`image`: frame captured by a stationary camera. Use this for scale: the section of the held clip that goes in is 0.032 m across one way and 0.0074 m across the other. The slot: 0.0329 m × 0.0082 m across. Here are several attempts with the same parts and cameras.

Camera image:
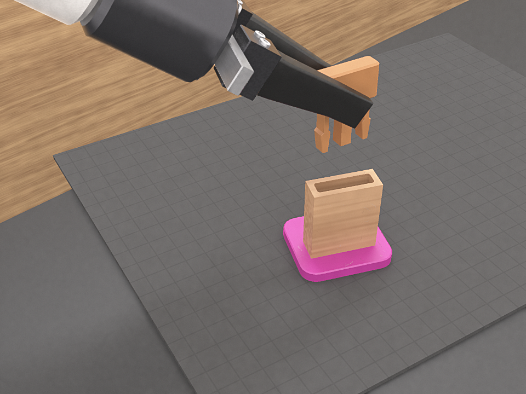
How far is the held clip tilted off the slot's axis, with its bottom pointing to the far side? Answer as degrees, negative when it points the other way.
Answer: -2
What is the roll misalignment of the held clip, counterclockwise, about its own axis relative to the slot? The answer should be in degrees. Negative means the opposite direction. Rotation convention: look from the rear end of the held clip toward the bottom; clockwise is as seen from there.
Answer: 14
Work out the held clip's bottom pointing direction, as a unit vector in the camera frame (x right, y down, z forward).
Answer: [0.02, 0.79, 0.61]

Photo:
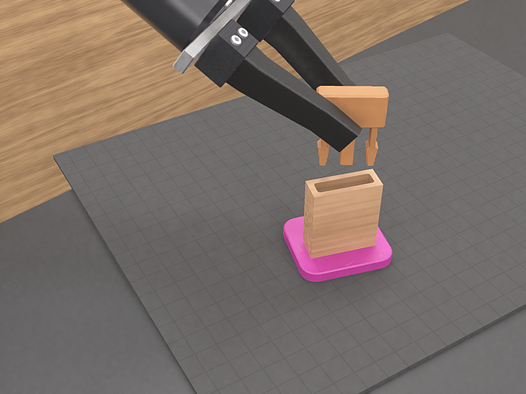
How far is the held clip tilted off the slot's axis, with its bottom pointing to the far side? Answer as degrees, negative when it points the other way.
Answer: 0
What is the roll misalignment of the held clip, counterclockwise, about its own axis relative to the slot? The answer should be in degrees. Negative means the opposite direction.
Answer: -17
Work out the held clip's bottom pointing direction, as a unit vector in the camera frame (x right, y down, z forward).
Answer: [0.00, 0.77, 0.64]

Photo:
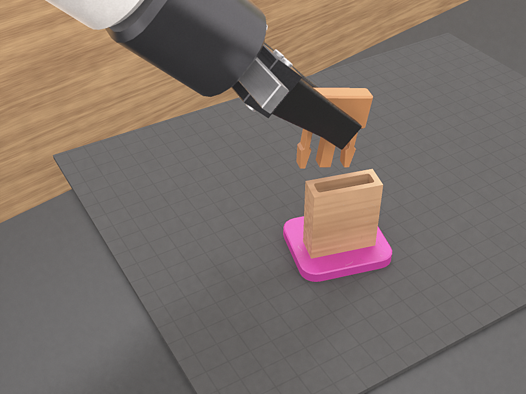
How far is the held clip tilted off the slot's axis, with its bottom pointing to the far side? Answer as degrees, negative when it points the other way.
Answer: -5
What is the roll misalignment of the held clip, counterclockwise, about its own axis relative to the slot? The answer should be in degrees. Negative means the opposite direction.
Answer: -2
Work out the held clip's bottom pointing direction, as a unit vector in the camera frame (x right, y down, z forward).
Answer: [-0.14, 0.81, 0.58]

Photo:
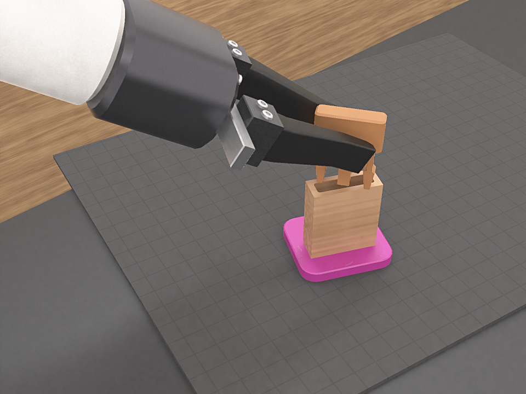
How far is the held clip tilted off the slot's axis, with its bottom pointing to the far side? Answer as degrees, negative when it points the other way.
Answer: 0
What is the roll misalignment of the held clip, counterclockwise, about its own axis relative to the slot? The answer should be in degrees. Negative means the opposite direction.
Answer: -29
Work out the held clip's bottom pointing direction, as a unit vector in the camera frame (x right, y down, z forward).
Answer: [-0.01, 0.77, 0.64]

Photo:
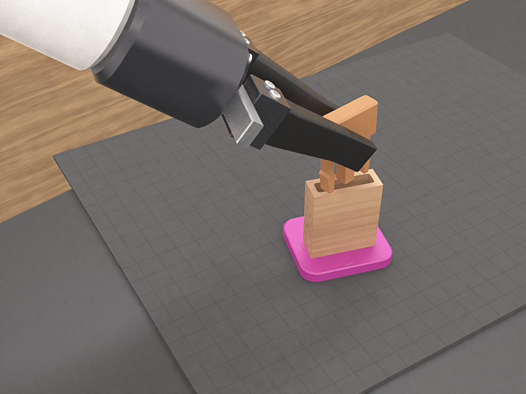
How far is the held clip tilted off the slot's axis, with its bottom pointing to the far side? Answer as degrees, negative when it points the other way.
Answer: 1
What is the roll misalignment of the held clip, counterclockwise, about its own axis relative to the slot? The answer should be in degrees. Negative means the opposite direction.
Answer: 22
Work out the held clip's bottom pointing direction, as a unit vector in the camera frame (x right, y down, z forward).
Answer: [0.05, 0.76, 0.65]

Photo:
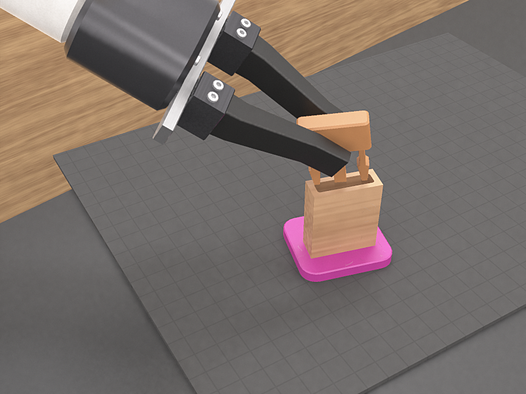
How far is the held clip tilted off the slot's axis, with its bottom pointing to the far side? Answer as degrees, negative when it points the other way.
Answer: 13
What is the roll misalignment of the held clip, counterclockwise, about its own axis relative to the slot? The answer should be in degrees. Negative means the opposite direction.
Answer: -19
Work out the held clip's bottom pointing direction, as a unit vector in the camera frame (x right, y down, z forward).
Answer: [0.17, 0.62, 0.77]
